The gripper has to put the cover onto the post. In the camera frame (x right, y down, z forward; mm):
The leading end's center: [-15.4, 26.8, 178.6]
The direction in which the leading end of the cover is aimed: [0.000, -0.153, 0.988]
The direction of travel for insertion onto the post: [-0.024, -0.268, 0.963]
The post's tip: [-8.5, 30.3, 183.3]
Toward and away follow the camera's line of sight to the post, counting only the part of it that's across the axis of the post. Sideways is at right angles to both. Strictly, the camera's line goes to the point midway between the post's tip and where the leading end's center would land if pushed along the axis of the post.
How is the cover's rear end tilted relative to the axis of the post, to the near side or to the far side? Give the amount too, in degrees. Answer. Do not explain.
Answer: near side, 7°
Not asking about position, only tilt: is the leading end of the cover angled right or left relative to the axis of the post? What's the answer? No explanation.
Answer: right
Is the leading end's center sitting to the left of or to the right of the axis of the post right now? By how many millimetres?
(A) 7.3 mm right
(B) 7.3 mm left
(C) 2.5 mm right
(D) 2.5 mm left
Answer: B
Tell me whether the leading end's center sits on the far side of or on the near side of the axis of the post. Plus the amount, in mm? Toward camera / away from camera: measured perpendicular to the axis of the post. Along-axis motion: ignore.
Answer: near side, 3.9 mm
